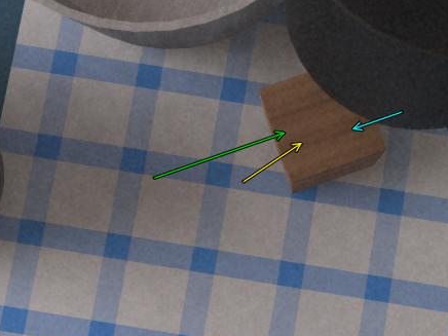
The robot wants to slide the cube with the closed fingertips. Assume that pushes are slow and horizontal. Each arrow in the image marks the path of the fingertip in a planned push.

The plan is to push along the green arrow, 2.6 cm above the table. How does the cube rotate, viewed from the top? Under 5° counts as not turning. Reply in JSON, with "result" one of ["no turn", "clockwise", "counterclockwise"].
{"result": "no turn"}
